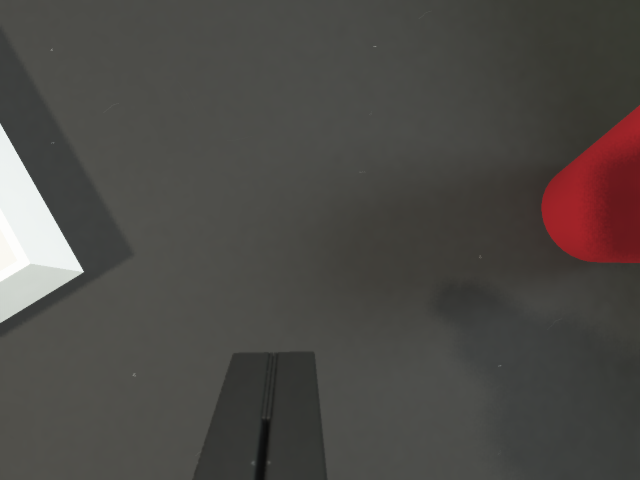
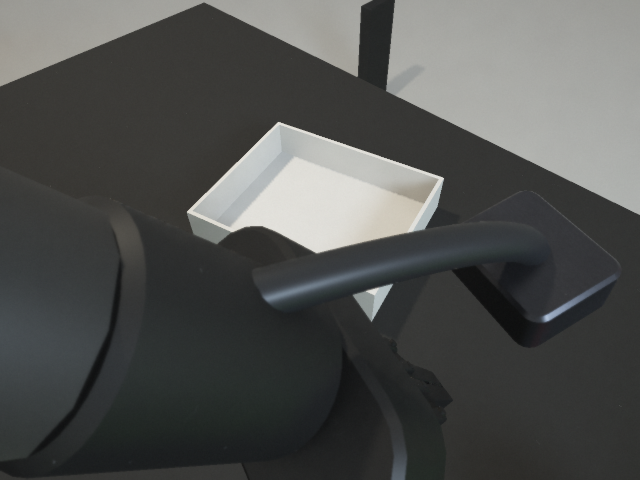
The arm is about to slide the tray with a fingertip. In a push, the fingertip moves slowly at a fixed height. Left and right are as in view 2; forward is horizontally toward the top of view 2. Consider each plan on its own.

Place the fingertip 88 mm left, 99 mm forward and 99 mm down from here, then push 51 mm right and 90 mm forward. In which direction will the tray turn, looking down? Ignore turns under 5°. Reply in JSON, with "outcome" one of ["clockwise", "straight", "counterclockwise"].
{"outcome": "counterclockwise"}

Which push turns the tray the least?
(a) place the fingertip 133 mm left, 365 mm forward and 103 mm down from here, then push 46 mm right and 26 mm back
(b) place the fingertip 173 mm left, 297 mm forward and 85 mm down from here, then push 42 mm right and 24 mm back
(b)

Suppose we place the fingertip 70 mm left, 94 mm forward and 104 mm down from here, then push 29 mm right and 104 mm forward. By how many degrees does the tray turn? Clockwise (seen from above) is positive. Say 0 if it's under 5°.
-14
